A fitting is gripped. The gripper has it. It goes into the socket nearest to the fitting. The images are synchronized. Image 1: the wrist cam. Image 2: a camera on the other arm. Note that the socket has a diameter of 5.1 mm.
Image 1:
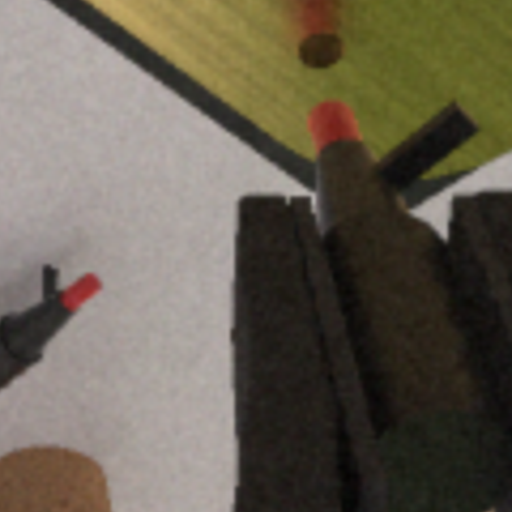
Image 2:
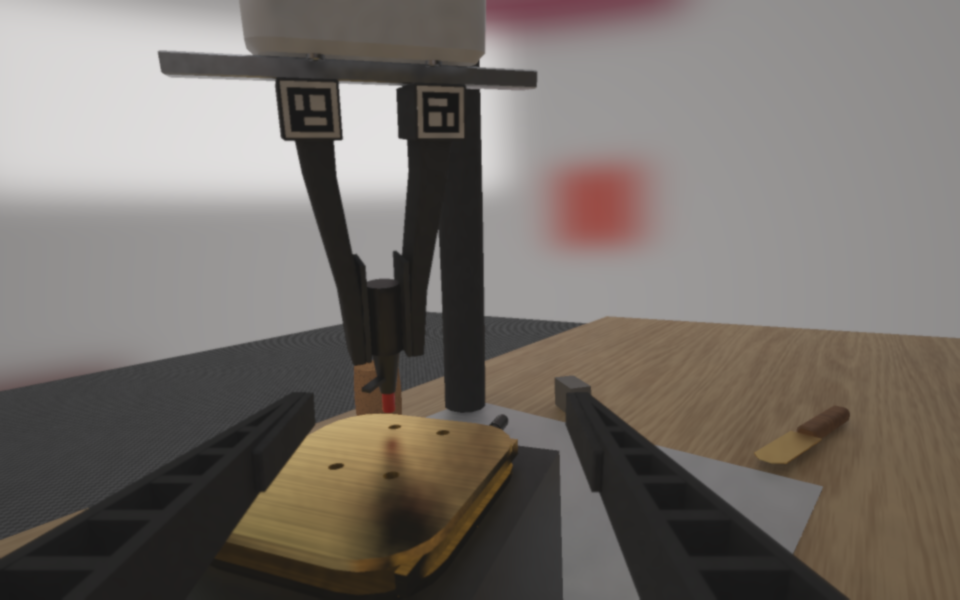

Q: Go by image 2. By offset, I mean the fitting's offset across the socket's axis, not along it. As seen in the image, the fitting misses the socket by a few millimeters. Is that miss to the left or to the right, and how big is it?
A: To the left, 2 mm
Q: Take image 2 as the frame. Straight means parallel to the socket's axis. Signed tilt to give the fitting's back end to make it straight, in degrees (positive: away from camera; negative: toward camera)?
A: +12°
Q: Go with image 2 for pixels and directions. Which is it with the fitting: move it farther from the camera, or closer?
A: Move it closer to the camera, 5 mm.
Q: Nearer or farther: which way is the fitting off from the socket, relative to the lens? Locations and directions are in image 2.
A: Farther
